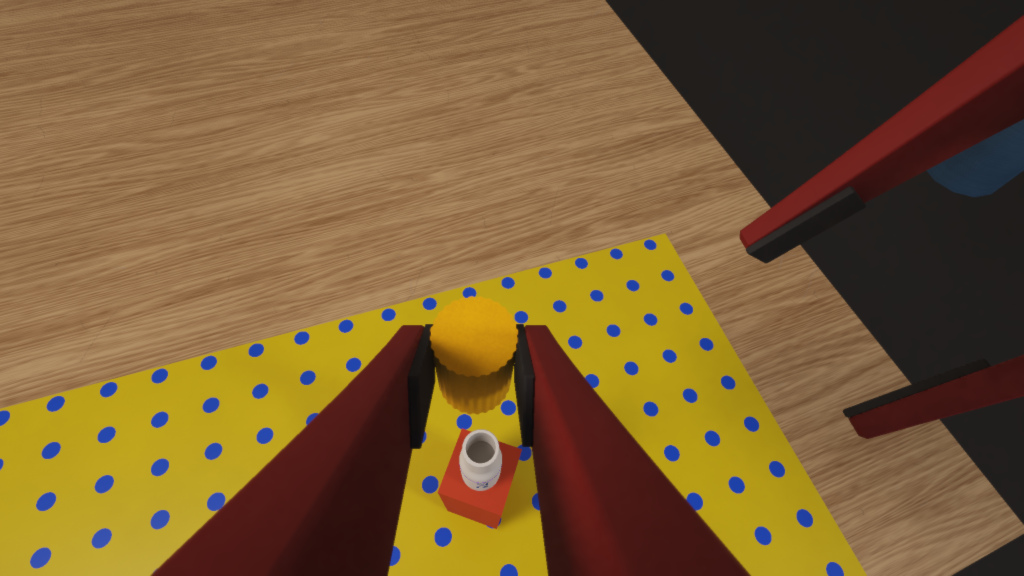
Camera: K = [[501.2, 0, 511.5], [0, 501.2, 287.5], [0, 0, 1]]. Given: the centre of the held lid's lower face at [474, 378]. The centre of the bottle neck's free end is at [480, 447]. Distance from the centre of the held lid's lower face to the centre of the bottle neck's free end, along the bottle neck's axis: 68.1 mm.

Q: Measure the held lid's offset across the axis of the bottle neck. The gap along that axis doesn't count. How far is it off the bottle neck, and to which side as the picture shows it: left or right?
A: 2 mm to the left
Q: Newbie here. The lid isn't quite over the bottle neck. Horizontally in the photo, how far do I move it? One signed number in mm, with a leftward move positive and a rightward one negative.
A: -2 mm
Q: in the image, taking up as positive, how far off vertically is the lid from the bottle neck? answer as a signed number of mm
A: +6 mm
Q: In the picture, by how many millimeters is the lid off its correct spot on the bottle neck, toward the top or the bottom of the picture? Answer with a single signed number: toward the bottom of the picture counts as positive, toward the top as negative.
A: -6 mm
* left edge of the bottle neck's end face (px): [462, 447]
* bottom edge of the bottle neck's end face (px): [480, 466]
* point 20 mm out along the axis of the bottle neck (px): [480, 436]
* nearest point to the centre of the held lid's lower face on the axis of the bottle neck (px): [480, 397]
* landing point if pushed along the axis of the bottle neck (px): [476, 433]
